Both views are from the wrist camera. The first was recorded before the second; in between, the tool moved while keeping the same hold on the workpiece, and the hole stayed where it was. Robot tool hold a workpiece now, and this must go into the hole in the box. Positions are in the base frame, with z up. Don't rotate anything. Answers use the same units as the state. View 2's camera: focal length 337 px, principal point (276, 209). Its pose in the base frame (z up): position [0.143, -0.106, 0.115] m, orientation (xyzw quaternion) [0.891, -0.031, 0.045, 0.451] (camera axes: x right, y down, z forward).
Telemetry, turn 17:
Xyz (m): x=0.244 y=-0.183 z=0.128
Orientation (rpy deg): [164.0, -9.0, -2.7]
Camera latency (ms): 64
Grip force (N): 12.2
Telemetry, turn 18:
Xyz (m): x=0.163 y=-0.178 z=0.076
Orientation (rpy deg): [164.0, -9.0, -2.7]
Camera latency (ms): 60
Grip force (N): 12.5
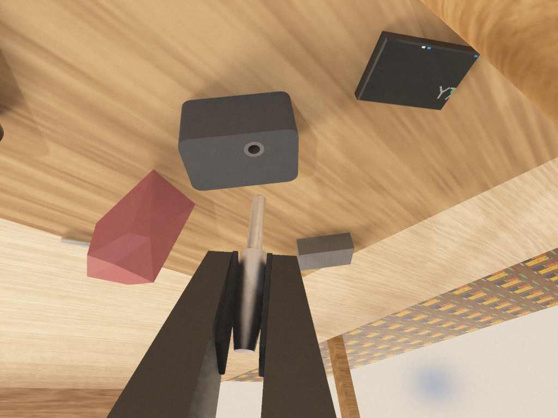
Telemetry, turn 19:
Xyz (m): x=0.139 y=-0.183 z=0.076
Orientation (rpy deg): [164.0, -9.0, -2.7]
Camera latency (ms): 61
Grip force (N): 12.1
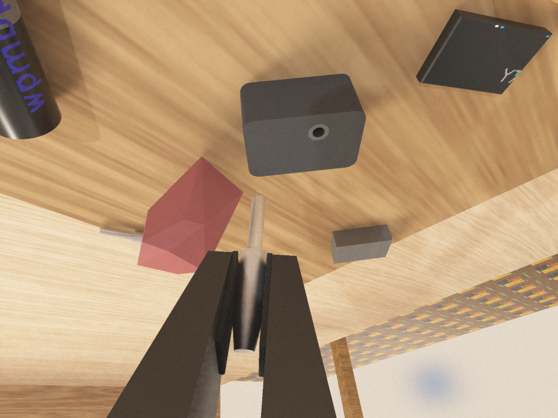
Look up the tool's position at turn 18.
x=0.163 y=-0.178 z=0.076
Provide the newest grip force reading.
12.1 N
